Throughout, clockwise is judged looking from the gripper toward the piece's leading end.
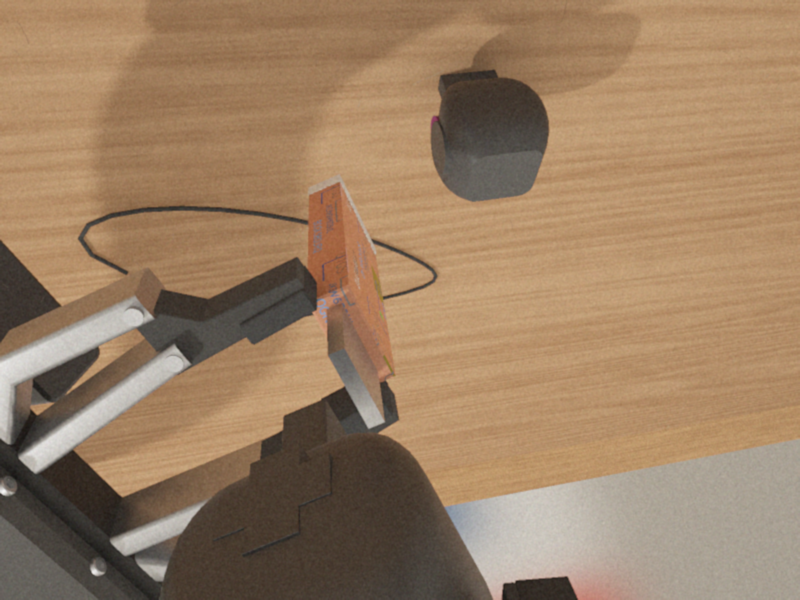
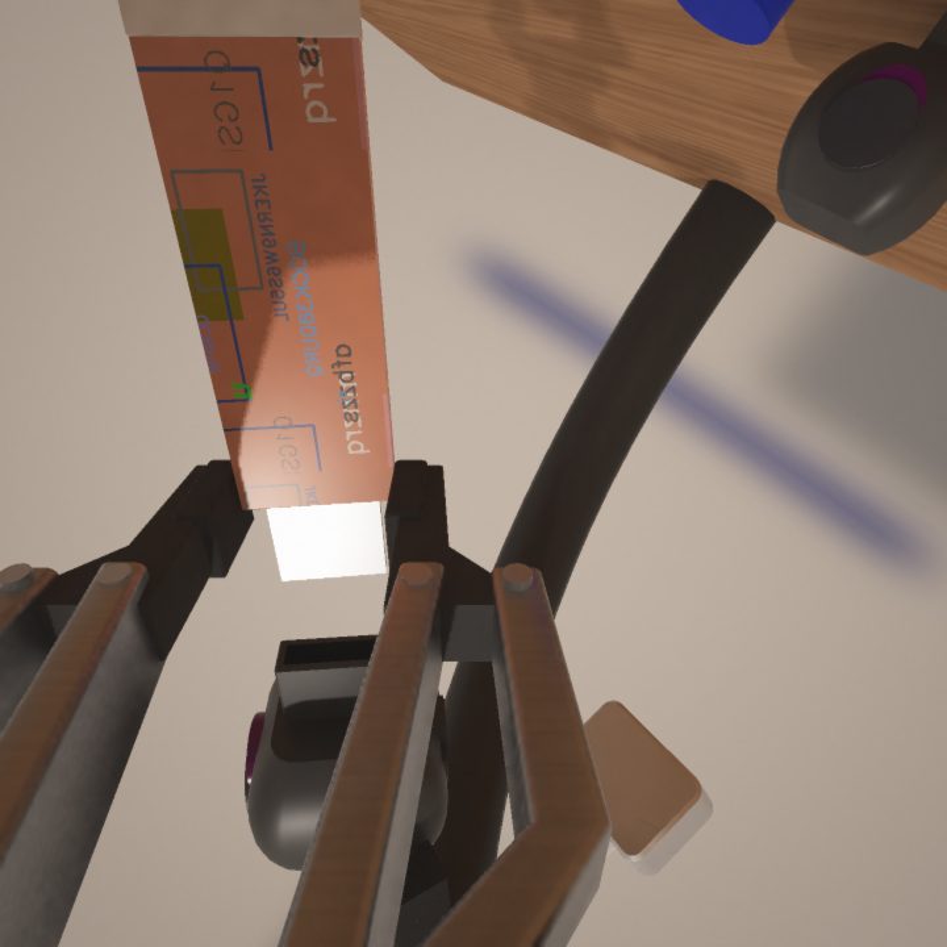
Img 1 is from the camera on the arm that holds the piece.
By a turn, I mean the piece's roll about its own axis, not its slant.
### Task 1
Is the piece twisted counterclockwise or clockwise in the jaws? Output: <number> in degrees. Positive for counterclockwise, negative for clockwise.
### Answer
23
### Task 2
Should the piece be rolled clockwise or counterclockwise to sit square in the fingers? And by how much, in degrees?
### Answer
23° clockwise
